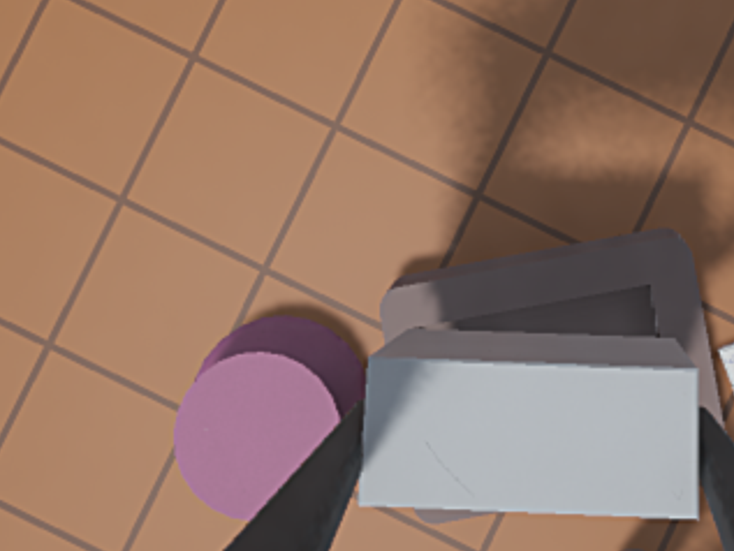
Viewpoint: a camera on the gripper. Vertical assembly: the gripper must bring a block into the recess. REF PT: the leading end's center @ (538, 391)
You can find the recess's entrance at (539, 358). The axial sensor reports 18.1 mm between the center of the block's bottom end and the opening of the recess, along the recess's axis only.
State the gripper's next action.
Swing the block's rear end 2° right and 10° to the far side, pivoting on its leading end. Roll it 12° counterclockwise, as seen from its rear end. Then push it straight in.
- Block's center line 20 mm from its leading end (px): (533, 417)
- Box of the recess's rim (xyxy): [409, 284, 669, 433]
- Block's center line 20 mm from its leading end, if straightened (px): (537, 440)
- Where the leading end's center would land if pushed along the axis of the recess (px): (539, 357)
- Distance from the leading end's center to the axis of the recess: 0 mm
